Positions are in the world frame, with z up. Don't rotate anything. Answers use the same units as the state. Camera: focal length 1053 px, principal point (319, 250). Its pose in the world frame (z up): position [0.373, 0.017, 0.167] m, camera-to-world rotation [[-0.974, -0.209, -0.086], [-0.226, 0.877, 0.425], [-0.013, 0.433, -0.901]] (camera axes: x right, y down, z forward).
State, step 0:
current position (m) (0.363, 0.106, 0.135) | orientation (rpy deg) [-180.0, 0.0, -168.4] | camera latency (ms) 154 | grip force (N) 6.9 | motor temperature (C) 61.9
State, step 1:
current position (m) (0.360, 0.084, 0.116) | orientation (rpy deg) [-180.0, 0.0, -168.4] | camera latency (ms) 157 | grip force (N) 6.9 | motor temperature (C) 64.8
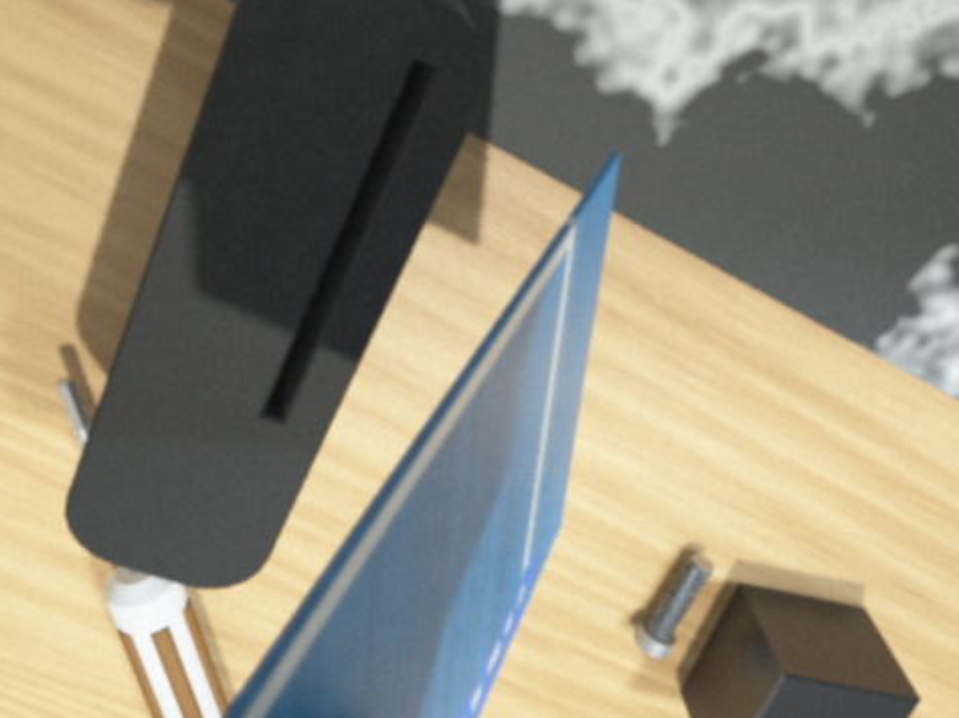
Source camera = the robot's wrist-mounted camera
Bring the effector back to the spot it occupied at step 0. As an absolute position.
(0.363, 0.106, 0.135)
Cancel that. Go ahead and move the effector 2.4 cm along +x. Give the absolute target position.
(0.384, 0.084, 0.116)
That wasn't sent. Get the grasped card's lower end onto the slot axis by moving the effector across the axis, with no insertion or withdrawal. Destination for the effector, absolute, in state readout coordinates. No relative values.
(0.391, 0.084, 0.116)
